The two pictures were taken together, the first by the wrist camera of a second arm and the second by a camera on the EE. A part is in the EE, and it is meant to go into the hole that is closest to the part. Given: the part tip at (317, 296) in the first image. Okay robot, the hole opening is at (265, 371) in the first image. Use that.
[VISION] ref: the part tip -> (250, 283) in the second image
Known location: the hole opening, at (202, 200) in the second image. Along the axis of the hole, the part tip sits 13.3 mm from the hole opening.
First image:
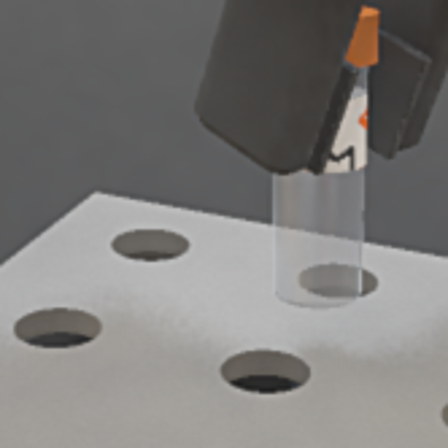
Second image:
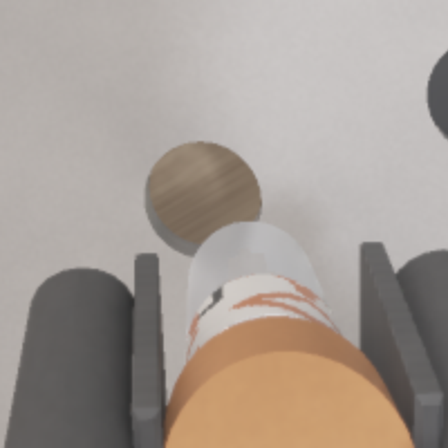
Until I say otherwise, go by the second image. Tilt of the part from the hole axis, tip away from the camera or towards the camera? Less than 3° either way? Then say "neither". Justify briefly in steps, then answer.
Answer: Tip at (250, 283)
30 mm back along its center line: (272, 392)
If it were straight, that would be at (236, 435)
The difference has a component of 48.0 px towards the camera
At about 11.84 px/mm, that's 48.0 / 11.84 = 4.1 mm
Its back end leans asin(4.1 / 30) = 8° that way, so its tip points away from the camera
Answer: Away

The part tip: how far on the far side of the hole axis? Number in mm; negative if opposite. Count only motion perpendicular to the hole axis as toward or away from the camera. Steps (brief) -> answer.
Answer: The second image: tip at (250, 283), hole at (202, 200)
The first image: tip at (317, 296), hole at (265, 371)
Let g be the gap along the axis, d the offset away from the second image's camera, and s the offset to the right in the second image
s ≈ 7.5 mm
In the second image it looks 7.2 mm out along the axis: 0.33 g + 0.94 d - 0.08 s = 7.2
In the first image it looks 12.5 mm out along the axis: 0.88 g - 0.38 d + 0.3 s = 12.5
Solving: g = 13.2 mm, d = 3.7 mm
Answer: +3.7

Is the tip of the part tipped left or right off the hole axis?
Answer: Left

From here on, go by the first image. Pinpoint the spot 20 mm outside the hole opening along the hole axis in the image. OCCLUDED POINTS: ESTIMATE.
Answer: (268, 261)

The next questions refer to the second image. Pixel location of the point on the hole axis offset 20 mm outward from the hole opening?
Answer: (185, 261)

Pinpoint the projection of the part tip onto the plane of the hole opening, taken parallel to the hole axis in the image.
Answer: (254, 240)

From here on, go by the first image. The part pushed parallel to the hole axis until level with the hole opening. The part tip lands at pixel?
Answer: (314, 367)
